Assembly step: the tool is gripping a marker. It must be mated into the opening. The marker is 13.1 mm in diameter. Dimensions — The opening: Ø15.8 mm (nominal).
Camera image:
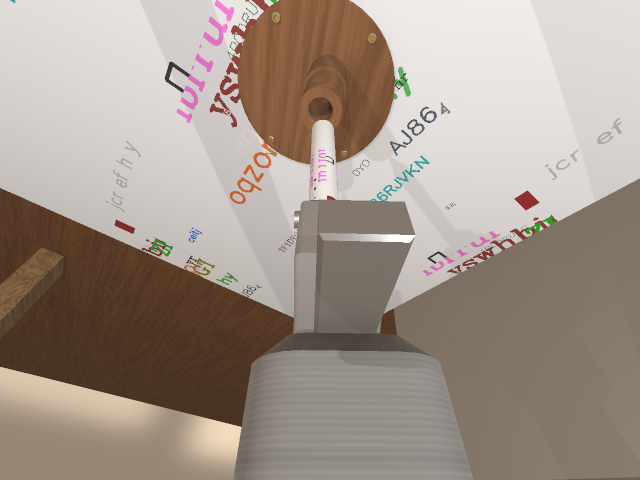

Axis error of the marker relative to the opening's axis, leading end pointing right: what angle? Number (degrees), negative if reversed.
-5

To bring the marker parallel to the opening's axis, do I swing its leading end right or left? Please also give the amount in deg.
5° right

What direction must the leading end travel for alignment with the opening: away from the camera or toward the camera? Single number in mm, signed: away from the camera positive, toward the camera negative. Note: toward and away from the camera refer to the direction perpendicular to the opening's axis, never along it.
-0.1

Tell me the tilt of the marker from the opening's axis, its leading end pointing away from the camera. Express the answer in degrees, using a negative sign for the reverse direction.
-2

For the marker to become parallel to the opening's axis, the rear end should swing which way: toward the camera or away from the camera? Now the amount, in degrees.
2° toward

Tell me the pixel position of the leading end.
x=322, y=119

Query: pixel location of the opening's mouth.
x=320, y=111

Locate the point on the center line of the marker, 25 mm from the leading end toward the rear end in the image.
x=322, y=138

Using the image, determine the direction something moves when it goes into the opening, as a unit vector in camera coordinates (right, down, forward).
[0.08, -0.70, 0.71]

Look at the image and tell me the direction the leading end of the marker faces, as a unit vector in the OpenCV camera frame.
[0.00, -0.73, 0.68]

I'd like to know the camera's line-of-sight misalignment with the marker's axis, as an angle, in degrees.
24

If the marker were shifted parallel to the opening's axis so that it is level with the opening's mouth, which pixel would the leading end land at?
x=324, y=112

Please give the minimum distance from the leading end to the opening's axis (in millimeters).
2.5
